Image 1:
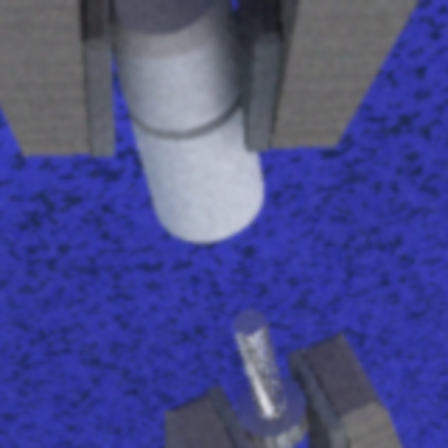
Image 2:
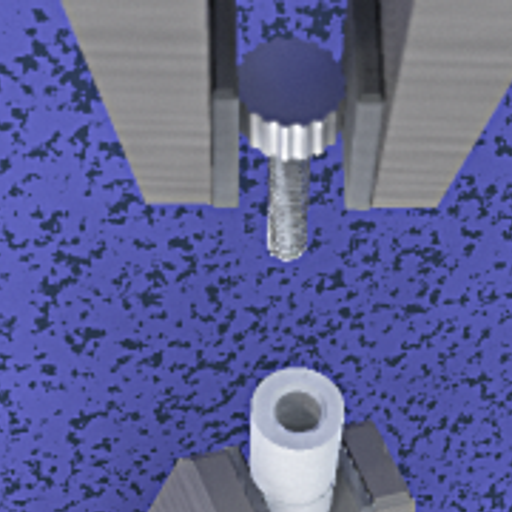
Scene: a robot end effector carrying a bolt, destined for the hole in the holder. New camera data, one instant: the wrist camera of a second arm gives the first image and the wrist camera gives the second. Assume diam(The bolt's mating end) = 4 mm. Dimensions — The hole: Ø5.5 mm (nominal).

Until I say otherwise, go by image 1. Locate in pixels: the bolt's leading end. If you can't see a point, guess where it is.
(249, 322)
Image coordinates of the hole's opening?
(209, 197)
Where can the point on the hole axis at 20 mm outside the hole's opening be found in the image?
(236, 320)
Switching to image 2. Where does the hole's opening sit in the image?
(298, 408)
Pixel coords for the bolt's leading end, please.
(286, 244)
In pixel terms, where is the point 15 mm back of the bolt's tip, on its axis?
(289, 138)
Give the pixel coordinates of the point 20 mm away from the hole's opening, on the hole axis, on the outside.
(307, 307)
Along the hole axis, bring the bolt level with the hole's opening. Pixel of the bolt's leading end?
(277, 383)
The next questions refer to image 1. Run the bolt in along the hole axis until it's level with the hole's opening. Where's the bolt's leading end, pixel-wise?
(217, 164)
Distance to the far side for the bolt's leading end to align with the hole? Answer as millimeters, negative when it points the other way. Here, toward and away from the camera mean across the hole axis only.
-3.7
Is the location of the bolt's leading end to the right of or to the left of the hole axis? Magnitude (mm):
1.5 mm right
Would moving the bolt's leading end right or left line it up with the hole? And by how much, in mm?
1.5 mm left
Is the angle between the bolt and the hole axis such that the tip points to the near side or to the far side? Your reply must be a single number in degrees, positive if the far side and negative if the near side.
-0.5
